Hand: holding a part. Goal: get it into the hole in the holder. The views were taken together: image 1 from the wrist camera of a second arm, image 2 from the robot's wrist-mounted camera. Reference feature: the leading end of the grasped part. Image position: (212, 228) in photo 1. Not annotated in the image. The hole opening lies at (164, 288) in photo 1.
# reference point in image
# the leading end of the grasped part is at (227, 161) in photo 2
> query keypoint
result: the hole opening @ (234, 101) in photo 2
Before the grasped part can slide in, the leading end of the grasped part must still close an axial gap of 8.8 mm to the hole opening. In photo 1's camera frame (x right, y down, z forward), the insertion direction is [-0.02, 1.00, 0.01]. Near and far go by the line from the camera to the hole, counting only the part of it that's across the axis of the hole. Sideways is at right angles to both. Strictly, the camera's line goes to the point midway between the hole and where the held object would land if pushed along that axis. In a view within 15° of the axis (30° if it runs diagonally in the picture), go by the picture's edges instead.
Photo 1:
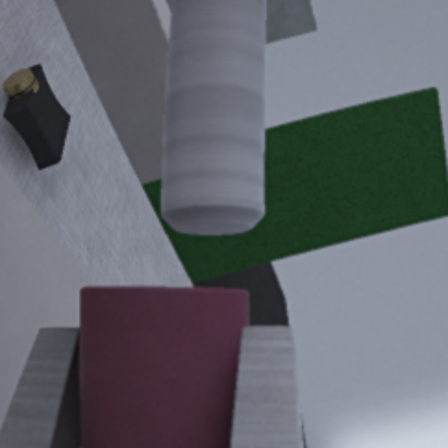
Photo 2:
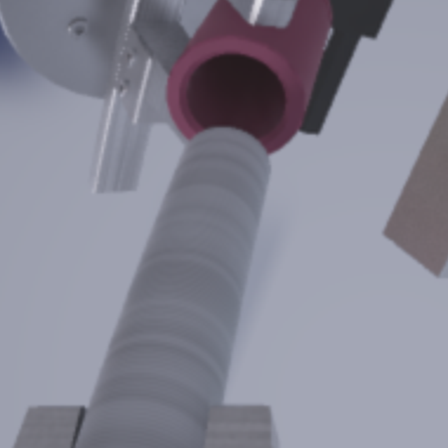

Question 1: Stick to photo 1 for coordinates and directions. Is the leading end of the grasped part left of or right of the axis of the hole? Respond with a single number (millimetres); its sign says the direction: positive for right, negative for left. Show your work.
Tip at (212, 228), hole at (164, 288)
Gap along the axis ≈ 8.8 mm
Pushed straight in, it lands at (210, 289)
Its miss has a component of 46.2 px right
Scale that way ≈ 6.94 px/mm
Offset = 46.2 / 6.94 = 6.7 mm
=> +6.7
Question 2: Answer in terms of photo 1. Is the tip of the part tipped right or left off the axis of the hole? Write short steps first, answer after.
Tip at (212, 228)
30 mm back along its center line: (217, 40)
If it were straight, that would be at (224, 36)
The difference has a component of 6.1 px left
At about 6.46 px/mm, that's 6.1 / 6.46 = 0.9 mm
Its rear end leans asin(0.9 / 30) = 2° that way, so its tip points right
=> right
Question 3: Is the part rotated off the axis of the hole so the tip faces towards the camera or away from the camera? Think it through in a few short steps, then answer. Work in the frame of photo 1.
Tip at (212, 228)
30 mm back along its center line: (217, 40)
If it were straight, that would be at (224, 36)
The difference has a component of 3.8 px away from the camera
At about 2.57 px/mm, that's 3.8 / 2.57 = 1.5 mm
Its rear end leans asin(1.5 / 30) = 3° that way, so its tip points towards the camera
=> towards
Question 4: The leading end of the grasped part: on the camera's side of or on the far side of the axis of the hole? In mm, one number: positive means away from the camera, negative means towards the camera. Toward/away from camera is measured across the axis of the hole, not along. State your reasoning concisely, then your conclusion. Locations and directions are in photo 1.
Photo 1: tip at (212, 228), hole at (164, 288)
Photo 2: tip at (227, 161), hole at (234, 101)
Let g be the gap along the axis, d the offset away from photo 1's camera, and s the offset to the right in photo 1
s ≈ 6.7 mm
In photo 1 it looks 8.8 mm out along the axis: 1.0 g - 0.02 d = 8.8
In photo 2 it looks 3.0 mm across the axis (right is positive): 0.94 d + 0.35 s = 3.0
Solving: g = 8.8 mm, d = 0.7 mm
=> +0.7
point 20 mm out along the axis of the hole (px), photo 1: (170, 150)
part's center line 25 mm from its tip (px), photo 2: (199, 250)
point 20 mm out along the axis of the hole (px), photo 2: (207, 162)
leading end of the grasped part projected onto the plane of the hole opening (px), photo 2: (237, 135)
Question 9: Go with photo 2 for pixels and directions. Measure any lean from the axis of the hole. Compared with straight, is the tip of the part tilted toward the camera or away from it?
The tip is tilted 3° away from the camera.
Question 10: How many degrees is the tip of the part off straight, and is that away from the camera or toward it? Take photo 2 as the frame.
3°, away from the camera
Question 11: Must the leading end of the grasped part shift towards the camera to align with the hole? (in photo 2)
yes
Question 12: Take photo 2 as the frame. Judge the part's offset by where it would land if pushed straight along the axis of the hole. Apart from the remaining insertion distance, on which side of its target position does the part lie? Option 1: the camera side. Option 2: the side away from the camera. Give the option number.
2
